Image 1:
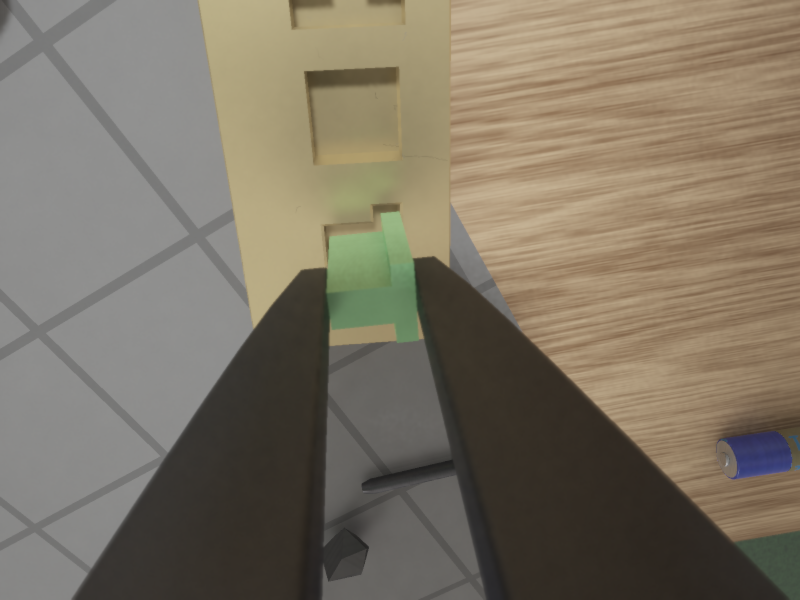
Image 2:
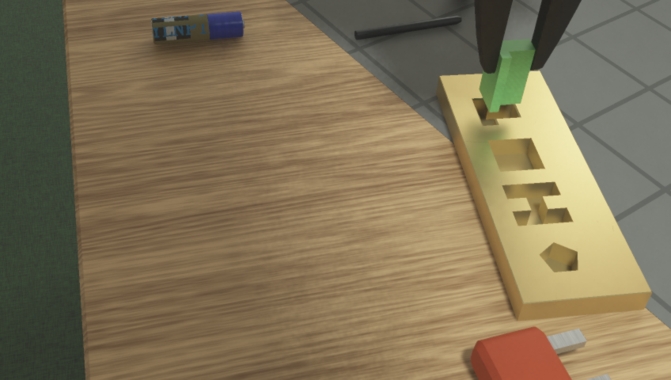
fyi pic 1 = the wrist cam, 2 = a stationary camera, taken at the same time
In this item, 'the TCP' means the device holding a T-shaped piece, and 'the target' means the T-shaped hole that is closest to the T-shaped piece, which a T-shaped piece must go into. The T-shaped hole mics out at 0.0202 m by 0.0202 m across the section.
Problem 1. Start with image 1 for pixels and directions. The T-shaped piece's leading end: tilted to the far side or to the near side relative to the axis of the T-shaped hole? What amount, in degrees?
far side, 2°
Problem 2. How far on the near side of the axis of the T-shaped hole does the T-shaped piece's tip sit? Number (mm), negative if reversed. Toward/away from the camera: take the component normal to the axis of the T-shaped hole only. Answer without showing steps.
2
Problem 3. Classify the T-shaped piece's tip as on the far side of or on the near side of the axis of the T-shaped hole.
near side
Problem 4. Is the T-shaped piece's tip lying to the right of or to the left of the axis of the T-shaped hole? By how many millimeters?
right, 1 mm
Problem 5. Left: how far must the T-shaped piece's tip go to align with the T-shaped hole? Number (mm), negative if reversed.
1
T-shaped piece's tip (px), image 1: (366, 248)
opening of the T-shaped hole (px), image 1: (363, 243)
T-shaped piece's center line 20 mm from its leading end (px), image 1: (370, 281)
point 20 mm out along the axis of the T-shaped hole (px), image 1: (366, 275)
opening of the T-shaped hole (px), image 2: (497, 110)
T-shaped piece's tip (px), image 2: (501, 99)
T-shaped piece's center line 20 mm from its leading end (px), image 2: (509, 67)
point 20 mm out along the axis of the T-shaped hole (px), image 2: (504, 79)
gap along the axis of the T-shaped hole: 9 mm
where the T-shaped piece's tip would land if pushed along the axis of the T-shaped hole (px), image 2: (497, 113)
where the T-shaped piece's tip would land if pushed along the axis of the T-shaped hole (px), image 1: (365, 235)
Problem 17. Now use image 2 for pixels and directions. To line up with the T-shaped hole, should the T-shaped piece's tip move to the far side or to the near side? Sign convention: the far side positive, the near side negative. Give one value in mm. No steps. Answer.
3
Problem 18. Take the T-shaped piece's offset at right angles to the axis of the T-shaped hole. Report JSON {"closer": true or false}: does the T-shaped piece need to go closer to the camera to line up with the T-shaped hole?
{"closer": false}
